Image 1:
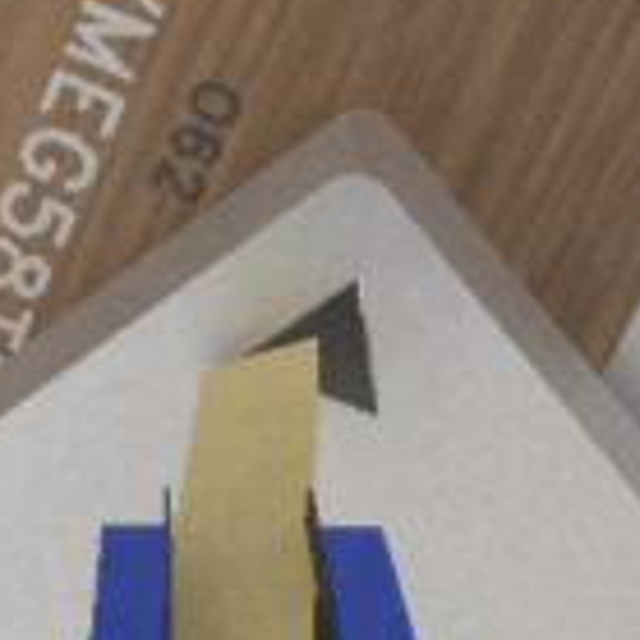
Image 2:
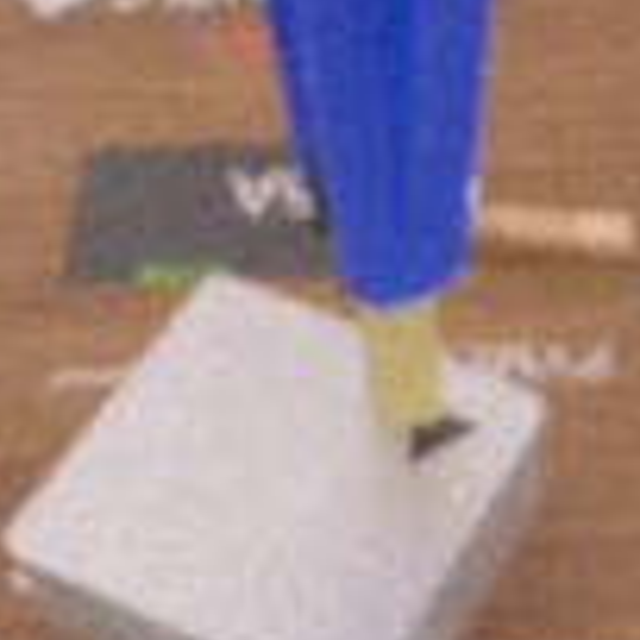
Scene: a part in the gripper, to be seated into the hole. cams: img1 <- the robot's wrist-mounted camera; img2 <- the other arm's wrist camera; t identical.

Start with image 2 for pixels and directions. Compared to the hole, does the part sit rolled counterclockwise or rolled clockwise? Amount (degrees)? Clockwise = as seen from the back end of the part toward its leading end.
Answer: Clockwise, 20°

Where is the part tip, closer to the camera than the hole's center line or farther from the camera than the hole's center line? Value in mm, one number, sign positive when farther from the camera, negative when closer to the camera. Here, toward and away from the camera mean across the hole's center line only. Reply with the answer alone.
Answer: 4.4

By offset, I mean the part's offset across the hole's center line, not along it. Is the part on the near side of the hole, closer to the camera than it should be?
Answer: No

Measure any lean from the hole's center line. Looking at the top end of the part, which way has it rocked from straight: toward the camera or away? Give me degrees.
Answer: Toward the camera, 2°

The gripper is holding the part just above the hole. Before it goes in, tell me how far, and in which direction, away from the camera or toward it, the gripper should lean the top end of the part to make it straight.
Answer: 2 degrees, away from the camera
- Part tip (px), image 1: (270, 383)
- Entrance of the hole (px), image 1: (324, 354)
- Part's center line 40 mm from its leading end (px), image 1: (256, 570)
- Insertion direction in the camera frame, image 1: [0.15, -0.25, 0.96]
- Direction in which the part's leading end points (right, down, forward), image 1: [0.11, -0.24, 0.97]
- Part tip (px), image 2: (402, 410)
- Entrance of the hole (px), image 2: (431, 428)
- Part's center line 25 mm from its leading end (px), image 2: (394, 322)
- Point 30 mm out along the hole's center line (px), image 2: (419, 318)
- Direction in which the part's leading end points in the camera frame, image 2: [0.00, 0.49, 0.87]
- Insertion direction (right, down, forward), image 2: [0.03, 0.52, 0.85]
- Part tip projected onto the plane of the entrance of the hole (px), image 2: (402, 412)
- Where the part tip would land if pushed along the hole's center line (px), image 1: (271, 381)
